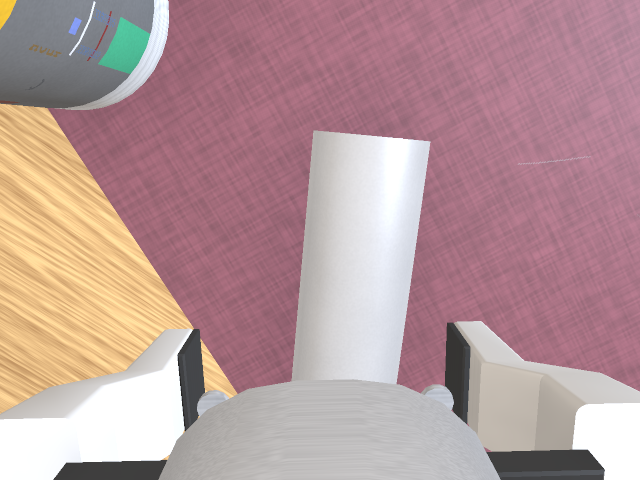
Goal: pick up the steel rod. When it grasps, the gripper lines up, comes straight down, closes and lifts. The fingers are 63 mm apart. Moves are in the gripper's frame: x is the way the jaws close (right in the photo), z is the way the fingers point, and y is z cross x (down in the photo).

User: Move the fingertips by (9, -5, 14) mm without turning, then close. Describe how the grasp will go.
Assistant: The fingers miss it, and close on air.

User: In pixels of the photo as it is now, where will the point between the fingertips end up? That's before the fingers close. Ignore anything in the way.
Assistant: (353, 319)

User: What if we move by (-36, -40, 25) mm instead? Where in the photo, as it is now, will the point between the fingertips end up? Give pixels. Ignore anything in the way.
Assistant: (198, 198)

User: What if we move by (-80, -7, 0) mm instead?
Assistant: (12, 342)

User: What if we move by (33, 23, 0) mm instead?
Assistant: (449, 436)

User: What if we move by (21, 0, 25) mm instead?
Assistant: (390, 322)
